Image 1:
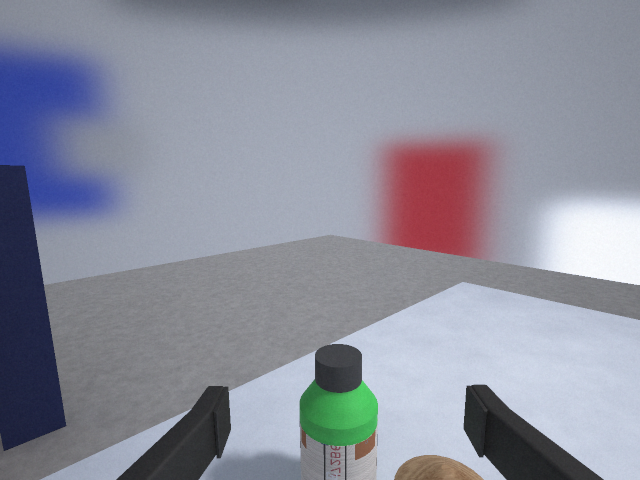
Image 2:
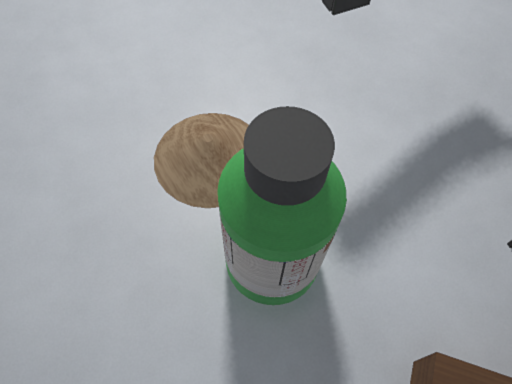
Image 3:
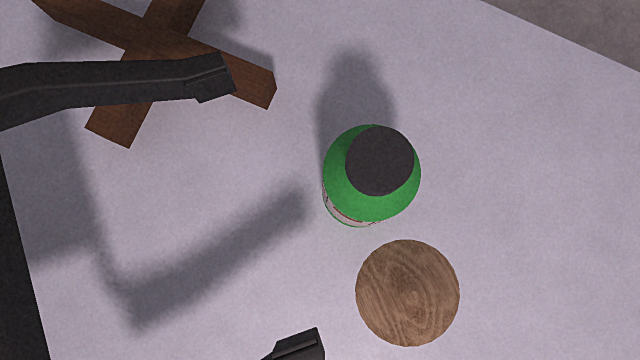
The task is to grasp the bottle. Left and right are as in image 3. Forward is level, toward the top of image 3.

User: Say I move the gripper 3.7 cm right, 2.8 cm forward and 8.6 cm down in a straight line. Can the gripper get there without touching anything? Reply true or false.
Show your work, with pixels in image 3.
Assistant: Path of the gripper's tip: [272, 201] to [348, 170]
Height above the table: 10.3 cm to 1.7 cm
After 7.0 cm, a finger hits the cross-shaped piece at [117, 109].
Answer: false
